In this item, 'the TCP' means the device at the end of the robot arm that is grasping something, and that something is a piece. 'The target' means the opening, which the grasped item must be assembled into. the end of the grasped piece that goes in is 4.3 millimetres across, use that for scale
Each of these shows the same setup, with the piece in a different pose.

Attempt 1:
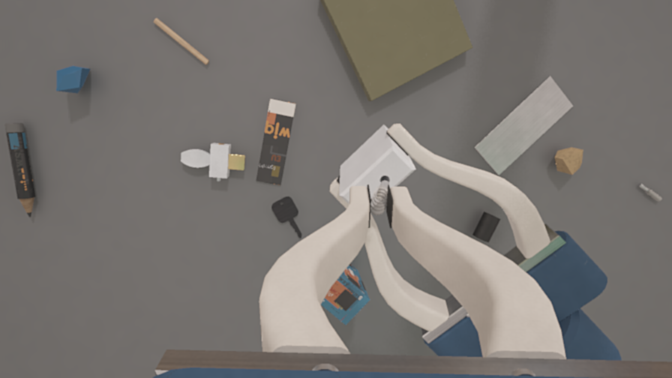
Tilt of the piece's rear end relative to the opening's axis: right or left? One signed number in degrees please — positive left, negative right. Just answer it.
+8.9

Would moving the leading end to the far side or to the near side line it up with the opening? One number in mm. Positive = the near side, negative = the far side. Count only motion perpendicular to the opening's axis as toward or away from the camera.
-1.1

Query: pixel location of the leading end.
[385, 184]

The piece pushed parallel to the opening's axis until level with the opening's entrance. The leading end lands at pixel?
[383, 178]

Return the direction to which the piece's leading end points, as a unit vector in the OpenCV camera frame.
[0.21, -0.27, 0.94]

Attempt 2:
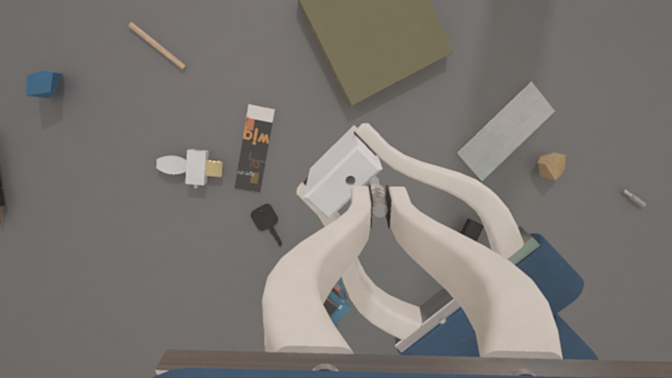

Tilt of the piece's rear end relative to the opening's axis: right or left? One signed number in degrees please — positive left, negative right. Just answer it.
+1.3

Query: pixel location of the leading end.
[374, 180]

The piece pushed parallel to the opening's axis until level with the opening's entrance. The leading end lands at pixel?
[374, 180]

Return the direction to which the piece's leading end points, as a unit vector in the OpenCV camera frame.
[0.02, -0.36, 0.93]

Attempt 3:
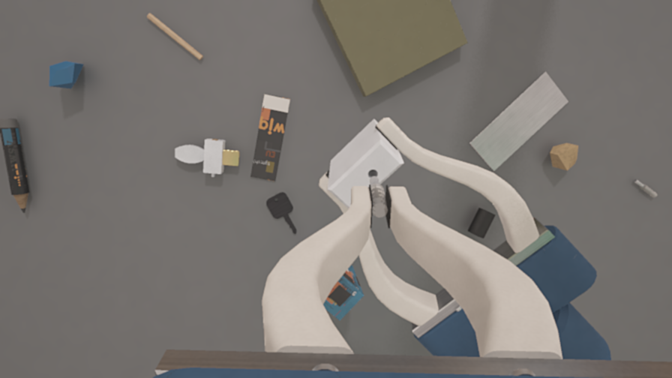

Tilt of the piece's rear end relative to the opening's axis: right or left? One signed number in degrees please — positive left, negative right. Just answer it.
0.0

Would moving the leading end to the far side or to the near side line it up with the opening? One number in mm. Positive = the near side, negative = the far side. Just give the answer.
0.0

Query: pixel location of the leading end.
[374, 180]

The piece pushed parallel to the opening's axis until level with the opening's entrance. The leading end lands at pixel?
[372, 174]

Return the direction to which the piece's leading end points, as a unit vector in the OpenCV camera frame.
[0.02, -0.36, 0.93]

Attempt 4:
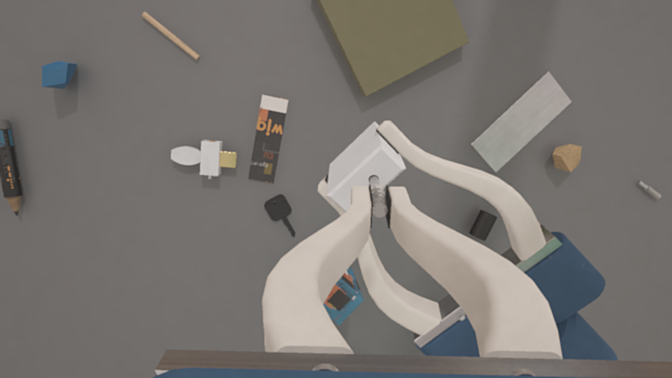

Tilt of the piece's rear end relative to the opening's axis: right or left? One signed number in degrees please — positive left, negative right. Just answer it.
+0.1

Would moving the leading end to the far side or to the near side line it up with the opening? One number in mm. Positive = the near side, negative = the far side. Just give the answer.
0.0

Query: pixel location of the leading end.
[374, 180]

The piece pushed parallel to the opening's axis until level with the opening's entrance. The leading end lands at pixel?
[374, 179]

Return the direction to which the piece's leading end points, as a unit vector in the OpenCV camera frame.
[0.02, -0.36, 0.93]

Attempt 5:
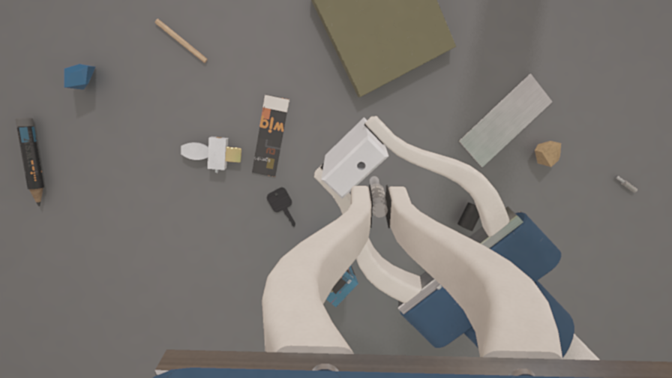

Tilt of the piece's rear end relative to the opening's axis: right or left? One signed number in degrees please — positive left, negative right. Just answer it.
0.0

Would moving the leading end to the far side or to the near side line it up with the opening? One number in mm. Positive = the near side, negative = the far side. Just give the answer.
-3.8

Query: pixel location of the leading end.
[374, 180]

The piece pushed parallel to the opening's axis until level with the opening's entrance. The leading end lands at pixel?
[369, 158]

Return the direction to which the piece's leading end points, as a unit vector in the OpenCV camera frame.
[0.02, -0.36, 0.93]

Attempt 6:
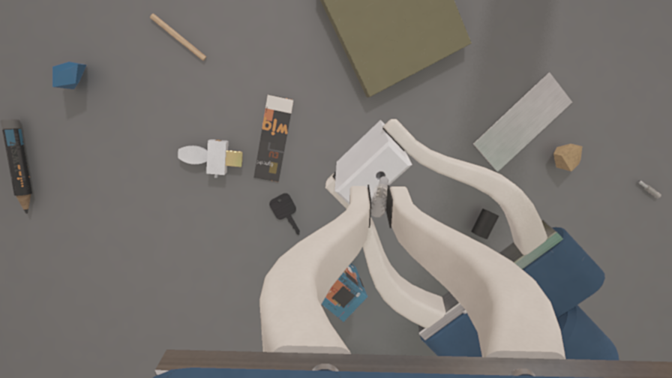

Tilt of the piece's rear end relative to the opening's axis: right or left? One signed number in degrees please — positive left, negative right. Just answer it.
+9.2

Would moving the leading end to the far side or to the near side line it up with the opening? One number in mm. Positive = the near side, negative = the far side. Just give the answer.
-0.2

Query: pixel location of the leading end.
[384, 180]

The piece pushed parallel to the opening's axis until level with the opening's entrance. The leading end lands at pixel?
[382, 175]

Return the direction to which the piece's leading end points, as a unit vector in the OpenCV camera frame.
[0.19, -0.35, 0.92]

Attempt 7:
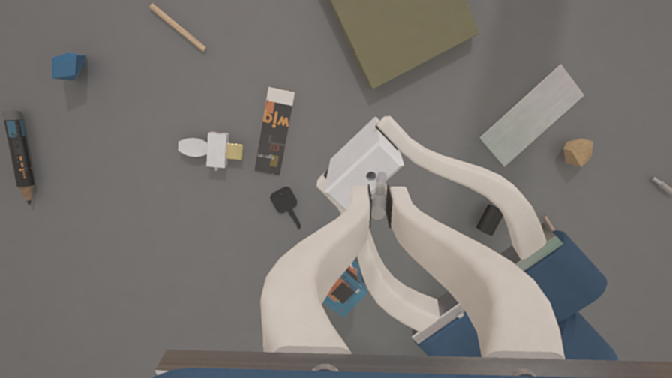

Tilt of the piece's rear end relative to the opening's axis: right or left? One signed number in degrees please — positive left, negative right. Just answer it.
+6.1

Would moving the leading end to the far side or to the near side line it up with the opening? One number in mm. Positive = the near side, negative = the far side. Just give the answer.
0.0

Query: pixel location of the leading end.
[382, 175]

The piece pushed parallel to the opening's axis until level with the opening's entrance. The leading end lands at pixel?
[381, 175]

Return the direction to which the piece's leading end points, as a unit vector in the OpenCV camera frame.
[0.15, -0.46, 0.88]

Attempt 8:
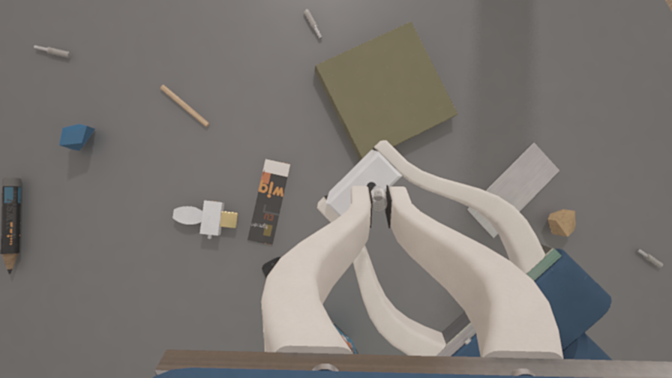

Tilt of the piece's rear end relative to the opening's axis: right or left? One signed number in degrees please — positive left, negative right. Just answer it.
+3.5

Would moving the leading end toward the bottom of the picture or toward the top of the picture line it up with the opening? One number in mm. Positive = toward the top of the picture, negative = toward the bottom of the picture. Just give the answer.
+0.8

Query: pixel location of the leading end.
[377, 190]

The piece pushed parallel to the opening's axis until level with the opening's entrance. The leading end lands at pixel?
[376, 188]

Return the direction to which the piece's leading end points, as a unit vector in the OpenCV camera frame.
[0.08, -0.16, 0.98]
